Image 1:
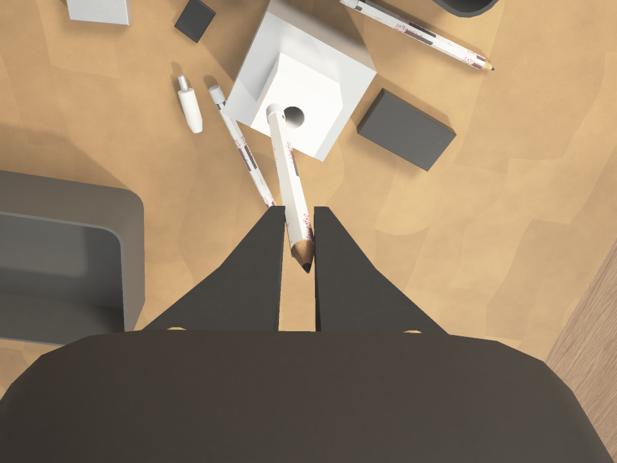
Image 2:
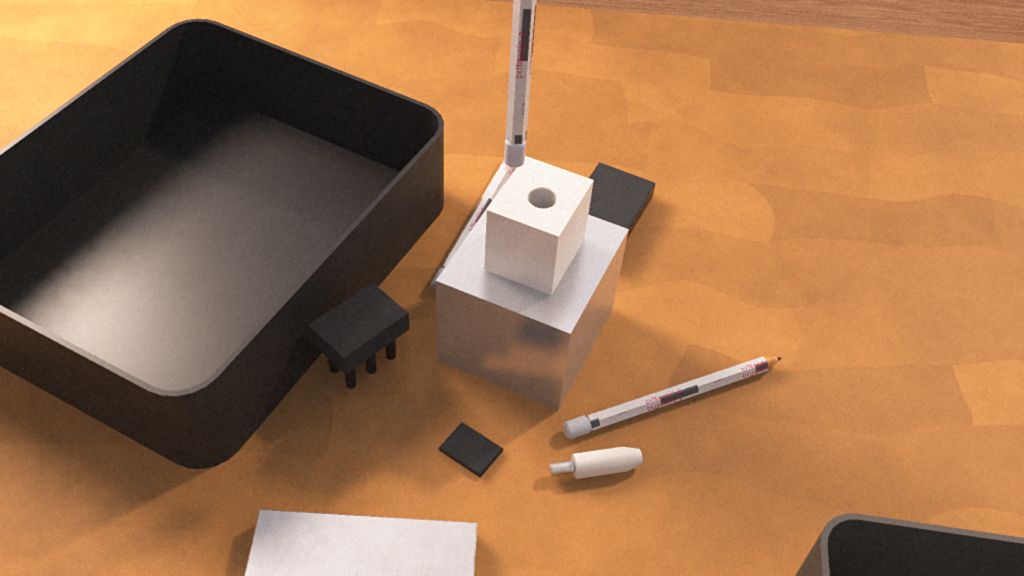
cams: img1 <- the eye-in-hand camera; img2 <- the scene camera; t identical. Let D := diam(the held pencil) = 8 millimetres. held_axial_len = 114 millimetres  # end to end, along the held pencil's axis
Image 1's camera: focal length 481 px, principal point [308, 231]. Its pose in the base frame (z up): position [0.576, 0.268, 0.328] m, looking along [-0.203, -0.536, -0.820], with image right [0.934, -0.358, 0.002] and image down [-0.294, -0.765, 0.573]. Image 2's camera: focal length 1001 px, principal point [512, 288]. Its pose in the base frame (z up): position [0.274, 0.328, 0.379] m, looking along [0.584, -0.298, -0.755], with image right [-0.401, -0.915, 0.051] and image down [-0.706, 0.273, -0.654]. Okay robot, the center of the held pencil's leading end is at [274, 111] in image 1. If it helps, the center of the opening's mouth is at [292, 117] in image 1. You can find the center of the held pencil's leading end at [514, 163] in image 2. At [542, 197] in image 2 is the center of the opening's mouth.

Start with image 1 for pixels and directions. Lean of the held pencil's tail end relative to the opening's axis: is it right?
yes
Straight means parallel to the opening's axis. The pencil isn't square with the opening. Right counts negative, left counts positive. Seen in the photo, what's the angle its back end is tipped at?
-8°
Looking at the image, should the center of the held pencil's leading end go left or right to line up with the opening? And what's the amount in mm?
9.0 mm right
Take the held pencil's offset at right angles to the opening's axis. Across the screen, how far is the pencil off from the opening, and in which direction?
9.0 mm to the left
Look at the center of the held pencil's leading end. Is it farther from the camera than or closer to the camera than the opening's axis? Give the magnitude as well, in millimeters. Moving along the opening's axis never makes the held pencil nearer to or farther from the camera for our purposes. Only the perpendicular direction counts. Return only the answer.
12.3 mm closer
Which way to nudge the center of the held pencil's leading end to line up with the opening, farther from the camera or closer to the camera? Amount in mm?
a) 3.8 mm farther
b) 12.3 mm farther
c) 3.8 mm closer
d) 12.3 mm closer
b
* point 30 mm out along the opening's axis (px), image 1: [291, 142]
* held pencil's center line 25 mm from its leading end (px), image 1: [279, 133]
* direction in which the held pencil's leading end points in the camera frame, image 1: [-0.13, -0.57, 0.81]
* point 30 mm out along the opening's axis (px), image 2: [548, 142]
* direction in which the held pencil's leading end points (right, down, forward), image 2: [-0.05, 0.75, 0.66]
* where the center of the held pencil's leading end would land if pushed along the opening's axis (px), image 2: [510, 210]
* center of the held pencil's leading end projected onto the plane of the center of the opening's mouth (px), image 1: [277, 92]
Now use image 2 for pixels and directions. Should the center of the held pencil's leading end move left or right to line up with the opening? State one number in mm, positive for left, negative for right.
-12.4
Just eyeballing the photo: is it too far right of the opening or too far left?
It's too far left.
